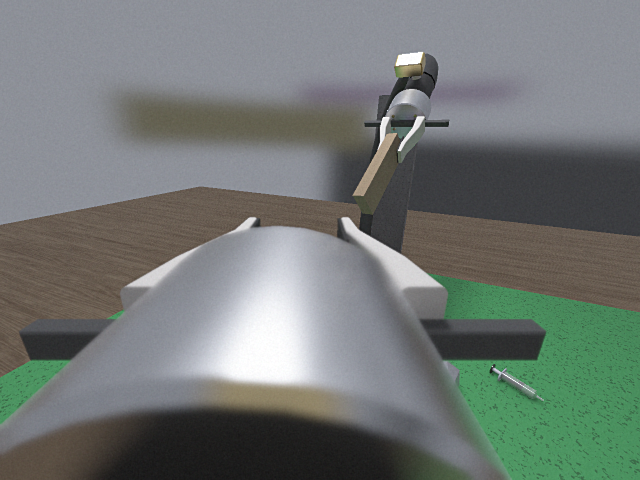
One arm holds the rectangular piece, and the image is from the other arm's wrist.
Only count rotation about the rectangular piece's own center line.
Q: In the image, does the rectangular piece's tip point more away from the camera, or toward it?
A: toward

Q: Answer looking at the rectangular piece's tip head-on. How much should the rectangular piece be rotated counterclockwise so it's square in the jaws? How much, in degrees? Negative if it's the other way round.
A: -11

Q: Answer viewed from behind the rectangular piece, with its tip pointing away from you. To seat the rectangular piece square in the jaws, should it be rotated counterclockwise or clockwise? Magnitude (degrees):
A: counterclockwise, 11°

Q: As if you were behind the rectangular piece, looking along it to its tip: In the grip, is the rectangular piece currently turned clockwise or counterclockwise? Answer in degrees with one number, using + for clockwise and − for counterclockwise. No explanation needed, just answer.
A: 11

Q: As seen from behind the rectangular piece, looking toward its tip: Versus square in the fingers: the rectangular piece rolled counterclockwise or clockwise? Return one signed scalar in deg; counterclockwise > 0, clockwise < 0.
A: -11
